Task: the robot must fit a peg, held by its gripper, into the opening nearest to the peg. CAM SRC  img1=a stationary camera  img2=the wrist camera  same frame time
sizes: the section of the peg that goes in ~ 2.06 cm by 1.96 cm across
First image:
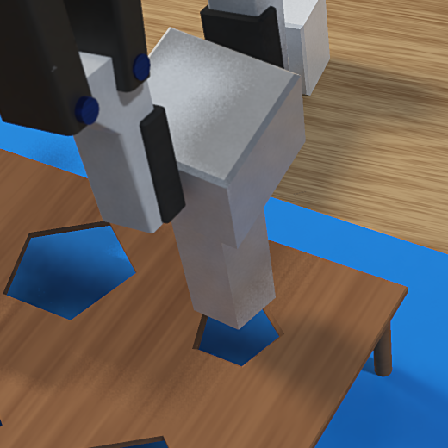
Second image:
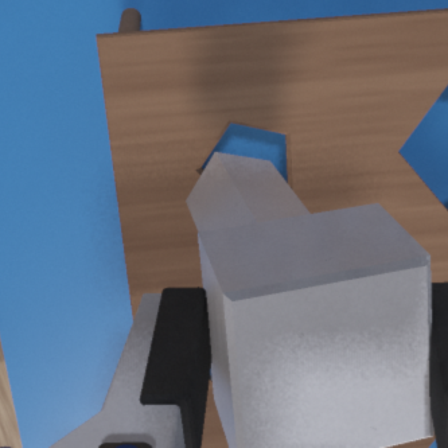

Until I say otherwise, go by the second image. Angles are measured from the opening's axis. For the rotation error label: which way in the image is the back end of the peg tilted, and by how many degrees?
Right, 9°
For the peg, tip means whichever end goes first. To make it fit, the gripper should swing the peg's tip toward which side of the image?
Right
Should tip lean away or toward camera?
toward
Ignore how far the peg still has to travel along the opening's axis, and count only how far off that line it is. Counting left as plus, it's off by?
4.4 mm
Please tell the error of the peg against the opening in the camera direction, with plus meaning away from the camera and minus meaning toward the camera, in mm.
+1.9 mm
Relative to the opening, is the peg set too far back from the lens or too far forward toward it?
Too far back from the lens, 1.9 mm.
